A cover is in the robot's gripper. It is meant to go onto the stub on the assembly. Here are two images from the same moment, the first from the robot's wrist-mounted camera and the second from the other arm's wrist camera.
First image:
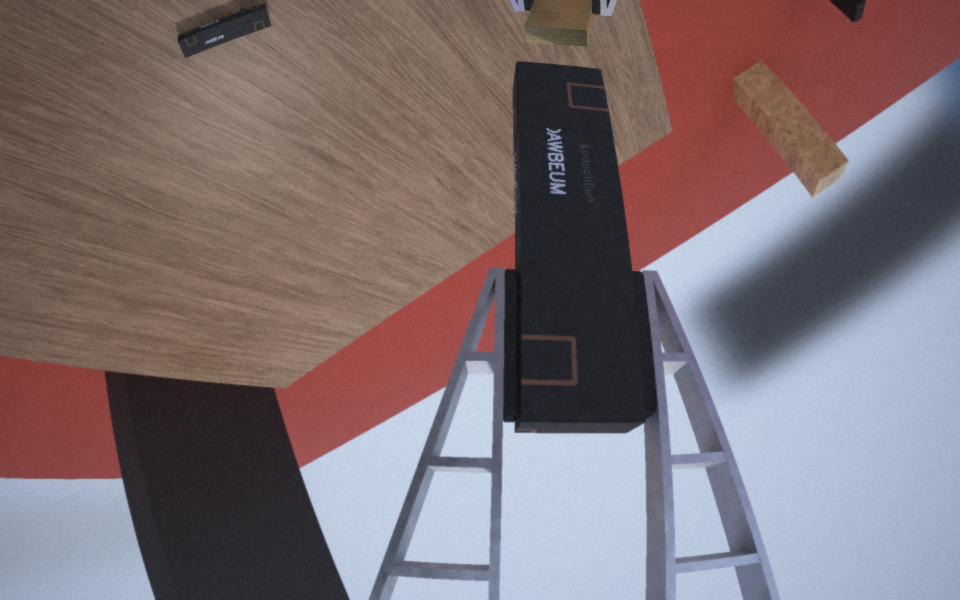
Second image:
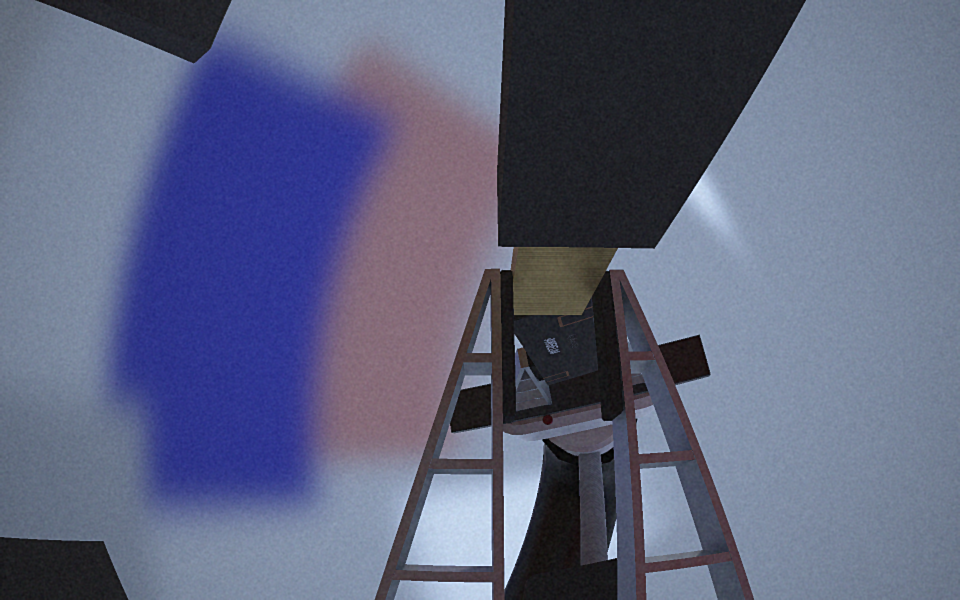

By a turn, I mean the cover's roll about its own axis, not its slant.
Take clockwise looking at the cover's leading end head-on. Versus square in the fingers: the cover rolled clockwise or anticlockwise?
Anticlockwise
